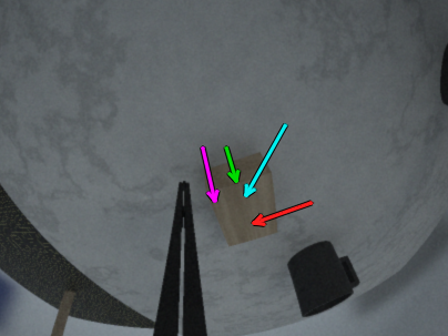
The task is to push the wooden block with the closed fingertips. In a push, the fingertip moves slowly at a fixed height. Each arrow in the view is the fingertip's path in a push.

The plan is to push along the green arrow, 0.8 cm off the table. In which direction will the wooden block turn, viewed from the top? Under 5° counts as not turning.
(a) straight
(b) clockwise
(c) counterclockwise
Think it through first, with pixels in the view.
The push goes from (226, 147) to (236, 180).
In the view, it goes mostly down.
The center of mass is at (244, 204). Projected to the push's height, it's at (243, 199).
The push's line passes through the center of mass.
Pushing down, through the center of mass, slides it with almost no turn.
Answer: a
